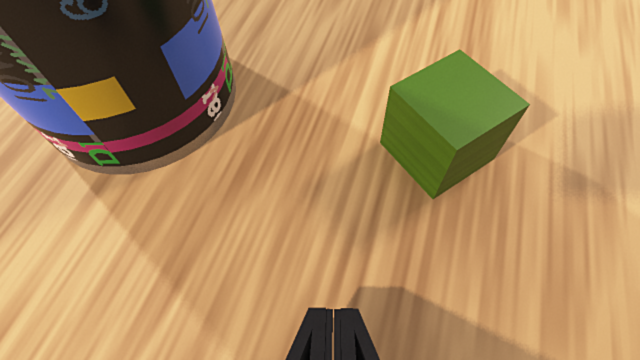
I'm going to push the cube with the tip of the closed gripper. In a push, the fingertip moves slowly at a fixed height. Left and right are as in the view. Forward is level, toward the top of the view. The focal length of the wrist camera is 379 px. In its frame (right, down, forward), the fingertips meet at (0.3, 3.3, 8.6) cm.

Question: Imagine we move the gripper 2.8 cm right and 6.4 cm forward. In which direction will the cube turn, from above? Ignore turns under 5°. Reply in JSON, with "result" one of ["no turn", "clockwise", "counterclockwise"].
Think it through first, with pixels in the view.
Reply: The push goes from (333, 322) to (417, 107).
In the view, it goes mostly up.
The center of mass is at (446, 125). Projected to the push's height, it's at (444, 130).
The push's line passes left of the center of mass.
Pushing up, left of the center of mass, turns it clockwise.
Answer: {"result": "clockwise"}

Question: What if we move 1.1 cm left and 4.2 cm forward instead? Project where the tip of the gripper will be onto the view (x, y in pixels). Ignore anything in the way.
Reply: (293, 167)

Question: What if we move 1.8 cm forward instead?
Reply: (331, 246)

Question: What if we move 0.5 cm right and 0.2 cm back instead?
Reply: (356, 332)
